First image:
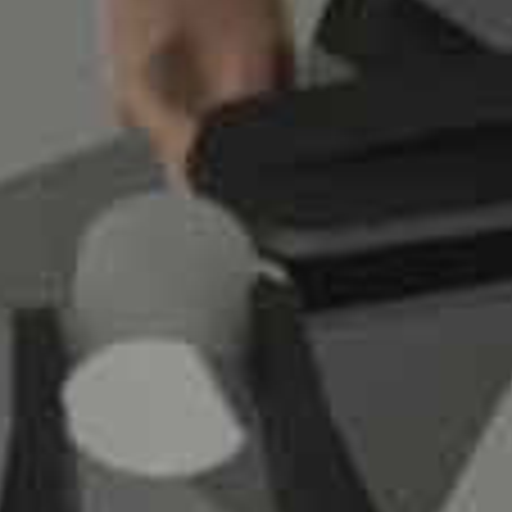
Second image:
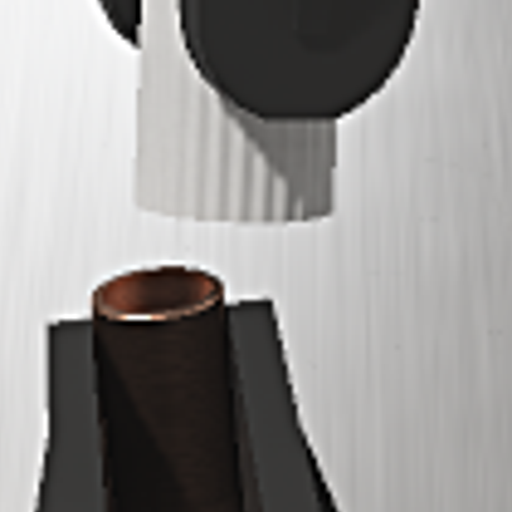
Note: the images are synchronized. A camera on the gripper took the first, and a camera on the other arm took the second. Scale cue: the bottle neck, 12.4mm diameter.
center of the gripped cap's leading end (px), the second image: (233, 207)
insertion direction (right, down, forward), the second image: [0.07, 0.94, 0.34]
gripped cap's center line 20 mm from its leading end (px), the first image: (159, 390)
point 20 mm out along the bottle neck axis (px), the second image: (135, 77)
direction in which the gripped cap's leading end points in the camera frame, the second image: [-0.04, 0.99, 0.15]
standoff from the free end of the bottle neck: 3.2 mm
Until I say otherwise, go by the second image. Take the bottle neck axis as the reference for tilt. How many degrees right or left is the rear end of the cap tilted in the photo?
7° right.
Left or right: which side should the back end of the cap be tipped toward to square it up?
Left
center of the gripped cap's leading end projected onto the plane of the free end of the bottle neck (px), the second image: (236, 238)
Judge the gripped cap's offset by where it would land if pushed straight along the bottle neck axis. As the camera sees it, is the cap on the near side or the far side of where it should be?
the far side
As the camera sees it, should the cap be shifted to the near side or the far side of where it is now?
the near side
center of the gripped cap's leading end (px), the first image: (167, 261)
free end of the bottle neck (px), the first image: (238, 295)
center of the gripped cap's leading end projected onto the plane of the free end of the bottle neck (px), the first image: (164, 239)
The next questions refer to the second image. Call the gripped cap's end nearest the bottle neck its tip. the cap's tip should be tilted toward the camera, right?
no
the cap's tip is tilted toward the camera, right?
yes
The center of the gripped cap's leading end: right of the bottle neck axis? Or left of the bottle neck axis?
right
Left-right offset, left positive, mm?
-7.9 mm
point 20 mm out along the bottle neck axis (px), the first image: (262, 438)
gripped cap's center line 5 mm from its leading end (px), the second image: (235, 155)
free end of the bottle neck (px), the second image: (156, 290)
